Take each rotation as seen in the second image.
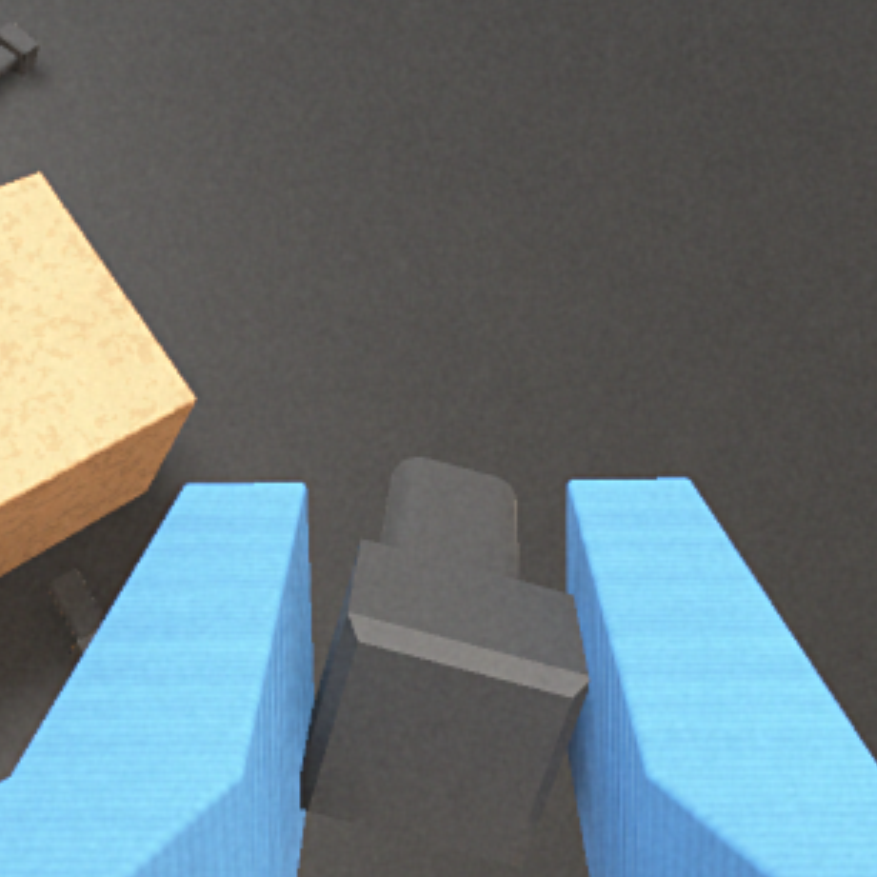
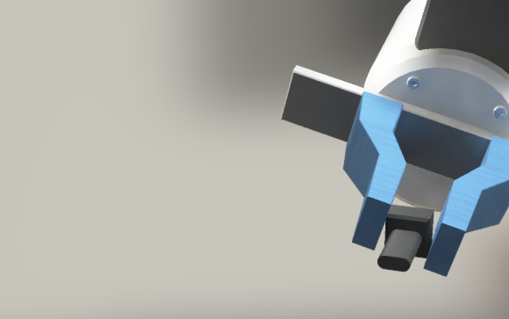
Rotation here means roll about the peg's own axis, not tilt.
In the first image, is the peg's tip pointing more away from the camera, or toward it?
Away

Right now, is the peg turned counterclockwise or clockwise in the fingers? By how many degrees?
16° counterclockwise
